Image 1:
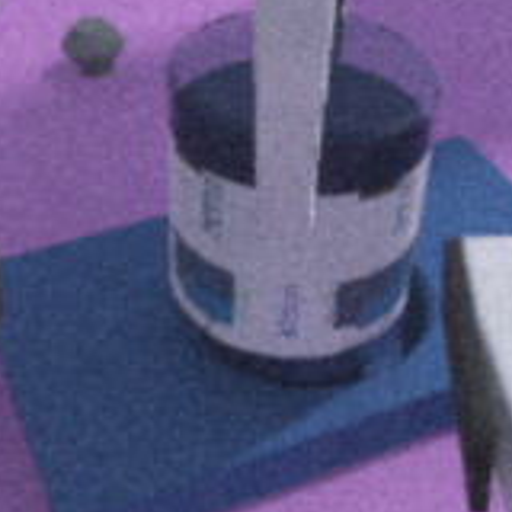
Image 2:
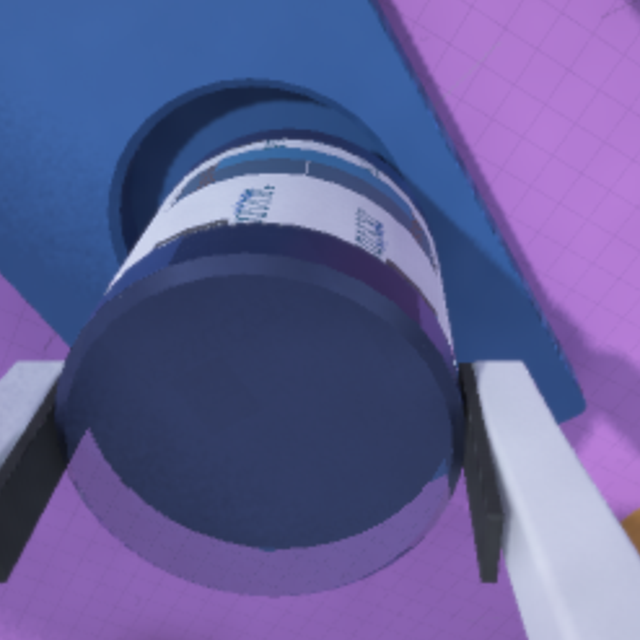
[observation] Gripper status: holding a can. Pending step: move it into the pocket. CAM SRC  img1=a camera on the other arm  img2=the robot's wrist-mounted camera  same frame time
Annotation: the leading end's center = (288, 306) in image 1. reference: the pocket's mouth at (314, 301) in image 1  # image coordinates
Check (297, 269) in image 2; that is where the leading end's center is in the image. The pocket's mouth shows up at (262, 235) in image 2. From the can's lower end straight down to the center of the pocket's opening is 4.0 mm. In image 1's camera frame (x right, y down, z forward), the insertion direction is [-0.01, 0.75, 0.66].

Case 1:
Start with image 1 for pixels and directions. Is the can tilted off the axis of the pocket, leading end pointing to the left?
Yes
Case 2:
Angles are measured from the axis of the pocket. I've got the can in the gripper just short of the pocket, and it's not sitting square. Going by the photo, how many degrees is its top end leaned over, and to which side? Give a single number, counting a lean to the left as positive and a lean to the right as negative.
-5°
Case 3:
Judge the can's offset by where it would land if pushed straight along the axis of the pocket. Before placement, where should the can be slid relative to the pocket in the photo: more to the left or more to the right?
It should be slid more to the right.
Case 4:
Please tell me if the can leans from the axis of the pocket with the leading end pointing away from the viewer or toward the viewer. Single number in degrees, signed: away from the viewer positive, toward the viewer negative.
-1
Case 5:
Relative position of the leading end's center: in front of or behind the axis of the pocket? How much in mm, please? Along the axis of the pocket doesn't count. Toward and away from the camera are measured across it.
In front, 6.4 mm
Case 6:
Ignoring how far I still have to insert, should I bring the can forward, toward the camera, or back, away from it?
I should bring it back.
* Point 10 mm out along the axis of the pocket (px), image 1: (313, 272)
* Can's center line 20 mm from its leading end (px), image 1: (292, 245)
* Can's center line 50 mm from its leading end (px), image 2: (273, 386)
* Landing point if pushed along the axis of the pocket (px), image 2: (297, 260)
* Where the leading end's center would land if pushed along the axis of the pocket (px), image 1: (288, 318)
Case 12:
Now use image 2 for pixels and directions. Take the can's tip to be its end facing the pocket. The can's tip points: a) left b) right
b
